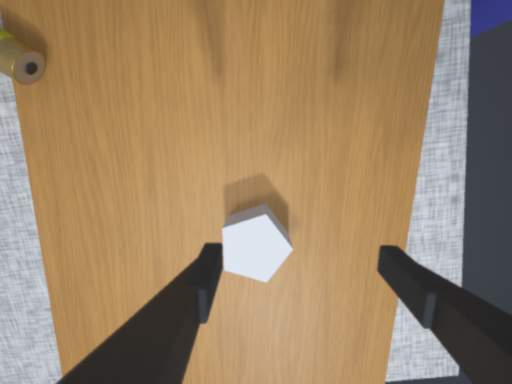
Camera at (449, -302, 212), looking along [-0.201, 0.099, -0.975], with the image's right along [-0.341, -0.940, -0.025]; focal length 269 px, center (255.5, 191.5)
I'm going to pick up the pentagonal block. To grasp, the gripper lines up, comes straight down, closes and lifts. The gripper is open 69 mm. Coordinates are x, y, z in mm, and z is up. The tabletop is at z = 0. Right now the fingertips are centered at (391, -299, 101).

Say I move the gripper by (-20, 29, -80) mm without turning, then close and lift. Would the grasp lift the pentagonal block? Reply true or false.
true

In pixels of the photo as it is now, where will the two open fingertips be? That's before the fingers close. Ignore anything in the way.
(212, 242) and (303, 244)

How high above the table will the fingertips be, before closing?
21 mm

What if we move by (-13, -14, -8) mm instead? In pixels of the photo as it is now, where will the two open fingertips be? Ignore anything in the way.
(262, 263) and (407, 266)

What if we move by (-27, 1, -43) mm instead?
(247, 262) and (358, 264)

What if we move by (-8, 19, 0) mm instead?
(191, 283) and (341, 286)

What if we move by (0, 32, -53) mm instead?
(189, 233) and (294, 235)

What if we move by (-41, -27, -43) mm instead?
(297, 267) and (408, 269)

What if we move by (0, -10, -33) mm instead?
(247, 224) and (370, 226)
